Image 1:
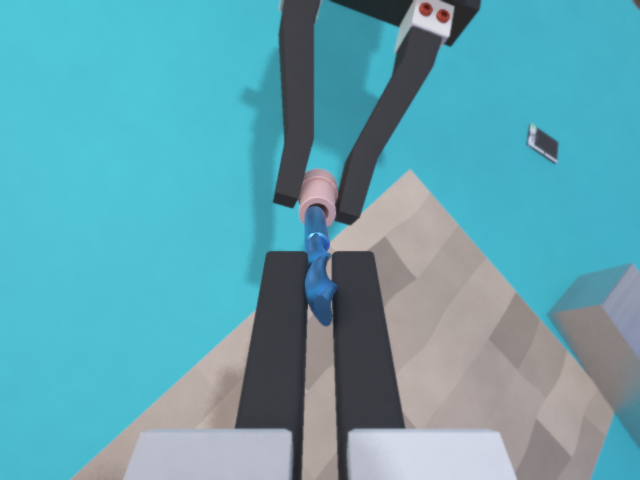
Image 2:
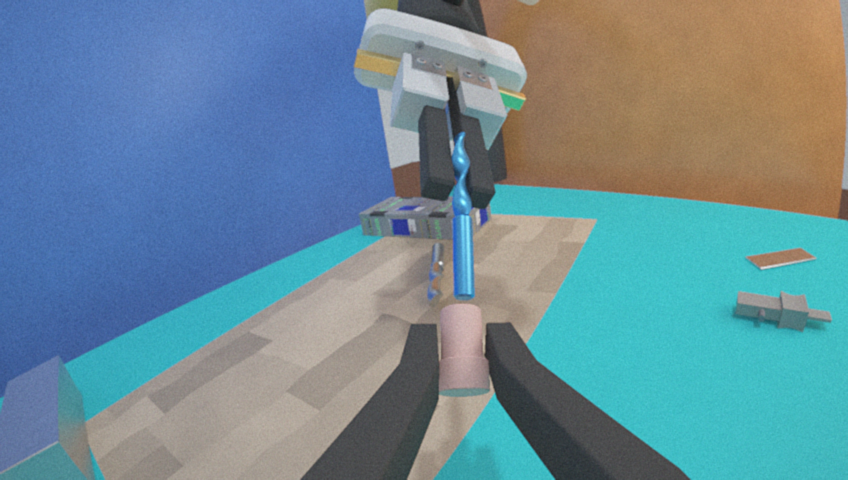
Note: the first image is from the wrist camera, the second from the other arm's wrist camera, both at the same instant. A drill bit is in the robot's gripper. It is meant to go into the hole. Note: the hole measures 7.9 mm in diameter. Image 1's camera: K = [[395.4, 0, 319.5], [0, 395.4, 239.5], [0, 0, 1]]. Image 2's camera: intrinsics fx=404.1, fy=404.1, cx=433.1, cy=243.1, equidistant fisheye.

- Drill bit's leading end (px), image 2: [464, 298]
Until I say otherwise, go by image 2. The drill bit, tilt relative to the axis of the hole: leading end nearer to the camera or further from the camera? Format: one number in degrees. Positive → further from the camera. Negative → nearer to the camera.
+8
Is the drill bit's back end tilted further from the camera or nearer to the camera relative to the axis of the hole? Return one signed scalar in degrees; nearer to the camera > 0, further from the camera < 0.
+8
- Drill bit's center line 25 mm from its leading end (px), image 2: [462, 227]
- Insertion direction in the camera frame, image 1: [0.00, -0.47, 0.88]
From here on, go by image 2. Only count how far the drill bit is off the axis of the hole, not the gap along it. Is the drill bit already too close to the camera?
Yes
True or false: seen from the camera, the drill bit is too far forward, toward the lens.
True
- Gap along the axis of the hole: 3.9 mm
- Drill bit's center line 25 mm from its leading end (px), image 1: [316, 240]
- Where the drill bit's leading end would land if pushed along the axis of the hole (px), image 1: [314, 210]
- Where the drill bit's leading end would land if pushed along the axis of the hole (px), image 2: [464, 309]
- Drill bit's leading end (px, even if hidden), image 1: [314, 215]
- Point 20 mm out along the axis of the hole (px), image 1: [317, 241]
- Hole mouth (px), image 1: [317, 214]
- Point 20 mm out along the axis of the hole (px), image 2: [458, 255]
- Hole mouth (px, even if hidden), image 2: [460, 310]
